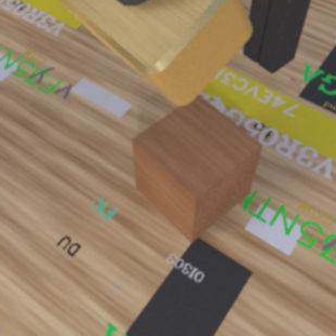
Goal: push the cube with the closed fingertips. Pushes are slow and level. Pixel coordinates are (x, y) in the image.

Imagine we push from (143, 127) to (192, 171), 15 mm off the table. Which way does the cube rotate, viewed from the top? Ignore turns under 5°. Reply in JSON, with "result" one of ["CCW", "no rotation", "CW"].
{"result": "no rotation"}
